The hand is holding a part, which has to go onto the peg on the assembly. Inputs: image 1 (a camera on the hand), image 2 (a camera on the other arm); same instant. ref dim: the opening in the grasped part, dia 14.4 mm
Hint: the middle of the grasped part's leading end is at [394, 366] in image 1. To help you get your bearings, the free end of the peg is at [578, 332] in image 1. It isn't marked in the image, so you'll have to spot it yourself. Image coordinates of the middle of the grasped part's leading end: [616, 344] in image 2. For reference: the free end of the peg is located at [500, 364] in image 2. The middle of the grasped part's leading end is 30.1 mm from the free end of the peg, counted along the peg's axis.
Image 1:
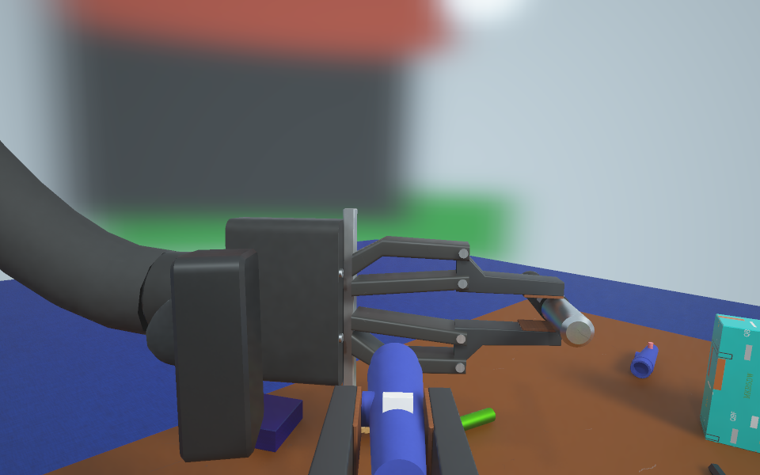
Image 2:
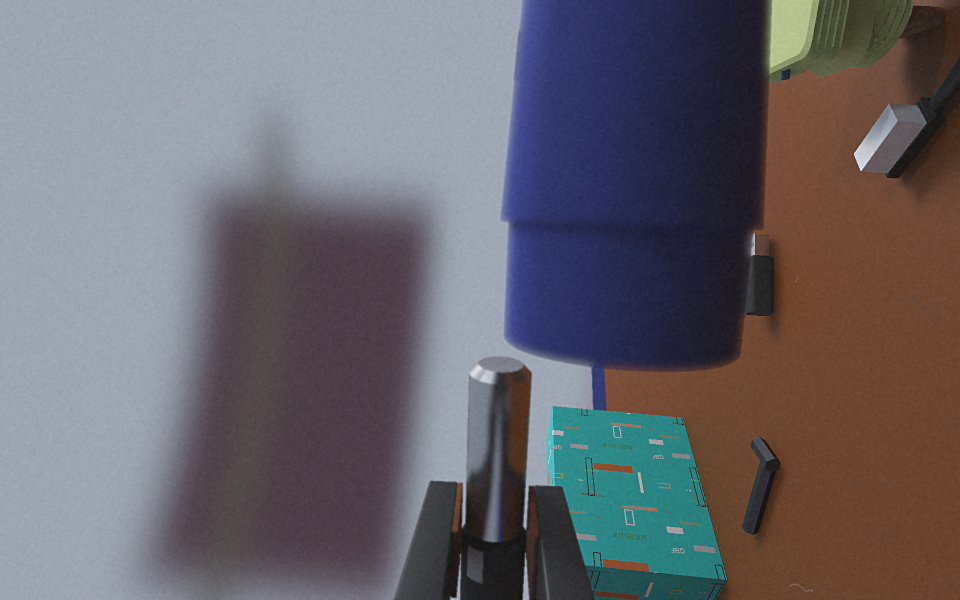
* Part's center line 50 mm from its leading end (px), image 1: [397, 433]
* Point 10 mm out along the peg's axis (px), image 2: [502, 320]
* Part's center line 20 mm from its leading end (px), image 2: [634, 93]
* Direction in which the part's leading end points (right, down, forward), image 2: [-0.04, 0.99, 0.14]
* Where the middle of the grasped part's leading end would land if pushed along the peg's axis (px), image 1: [401, 341]
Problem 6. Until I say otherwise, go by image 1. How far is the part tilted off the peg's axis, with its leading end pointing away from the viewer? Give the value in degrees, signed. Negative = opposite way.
-2
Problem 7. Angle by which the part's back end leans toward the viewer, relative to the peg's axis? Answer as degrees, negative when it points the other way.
-2
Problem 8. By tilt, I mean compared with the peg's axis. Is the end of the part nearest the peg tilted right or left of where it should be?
left
